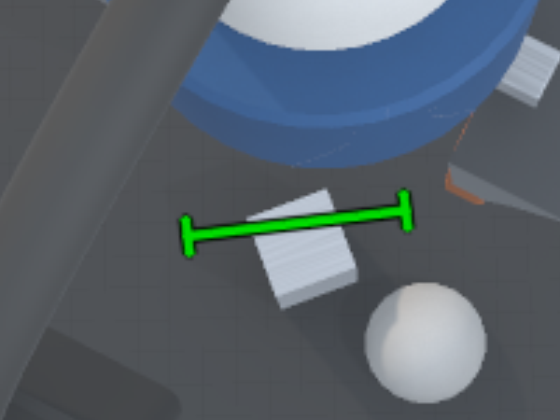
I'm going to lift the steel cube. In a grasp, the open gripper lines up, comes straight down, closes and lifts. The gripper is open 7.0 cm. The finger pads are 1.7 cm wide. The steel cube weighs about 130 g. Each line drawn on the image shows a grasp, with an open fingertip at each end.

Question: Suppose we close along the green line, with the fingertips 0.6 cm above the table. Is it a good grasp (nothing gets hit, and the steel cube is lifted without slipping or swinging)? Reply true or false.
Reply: true
